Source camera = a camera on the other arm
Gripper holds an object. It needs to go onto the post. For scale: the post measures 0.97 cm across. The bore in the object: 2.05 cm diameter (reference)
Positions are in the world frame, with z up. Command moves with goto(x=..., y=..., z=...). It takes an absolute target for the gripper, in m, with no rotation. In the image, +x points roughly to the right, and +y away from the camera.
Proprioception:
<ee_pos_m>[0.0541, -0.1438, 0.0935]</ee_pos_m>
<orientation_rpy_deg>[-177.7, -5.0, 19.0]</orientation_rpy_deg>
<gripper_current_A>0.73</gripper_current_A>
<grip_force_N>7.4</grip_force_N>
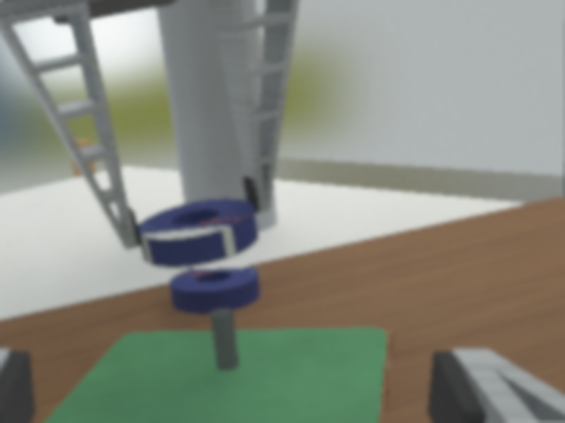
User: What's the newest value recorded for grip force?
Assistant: 7.4 N
